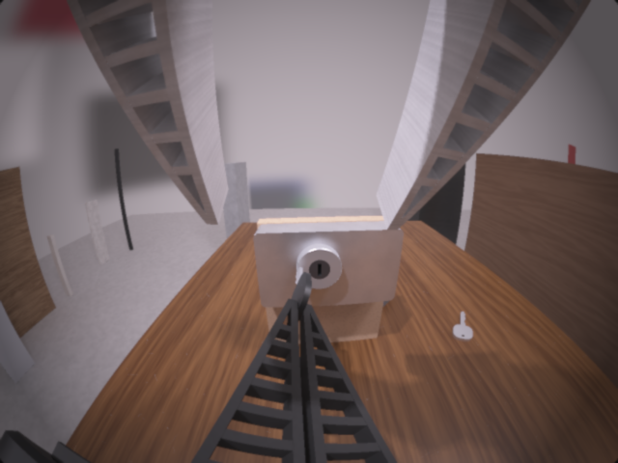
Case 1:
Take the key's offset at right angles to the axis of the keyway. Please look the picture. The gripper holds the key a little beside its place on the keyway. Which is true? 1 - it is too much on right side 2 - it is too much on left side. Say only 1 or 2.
2
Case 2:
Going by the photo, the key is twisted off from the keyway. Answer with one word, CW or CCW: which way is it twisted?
CW
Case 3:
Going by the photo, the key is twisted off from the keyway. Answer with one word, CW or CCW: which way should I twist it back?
CCW
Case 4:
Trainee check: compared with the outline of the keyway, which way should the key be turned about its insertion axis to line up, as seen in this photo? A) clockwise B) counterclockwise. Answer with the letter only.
B
